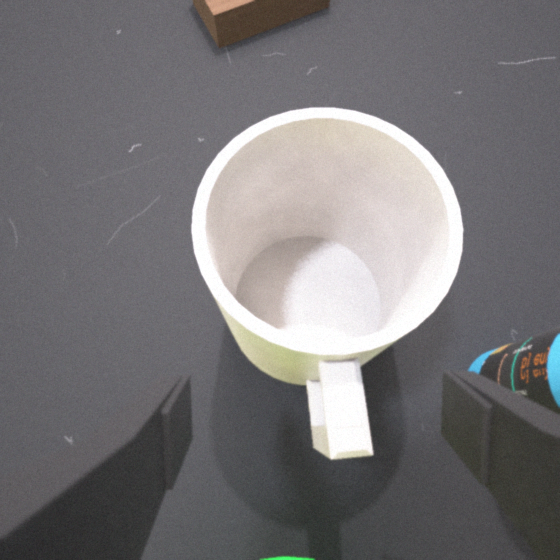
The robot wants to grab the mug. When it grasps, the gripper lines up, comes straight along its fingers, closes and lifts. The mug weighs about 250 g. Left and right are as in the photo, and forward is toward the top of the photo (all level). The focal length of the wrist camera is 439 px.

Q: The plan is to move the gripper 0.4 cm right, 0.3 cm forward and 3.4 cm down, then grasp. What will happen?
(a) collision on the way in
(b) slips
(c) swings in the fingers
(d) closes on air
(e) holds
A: e
